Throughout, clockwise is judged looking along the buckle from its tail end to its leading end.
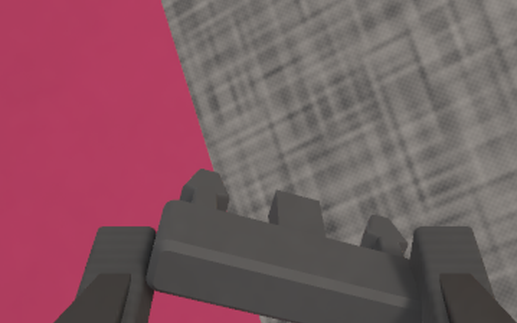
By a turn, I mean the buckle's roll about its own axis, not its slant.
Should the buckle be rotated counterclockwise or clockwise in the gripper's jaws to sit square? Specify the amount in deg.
counterclockwise, 17°
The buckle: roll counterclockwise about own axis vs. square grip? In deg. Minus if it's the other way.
-17
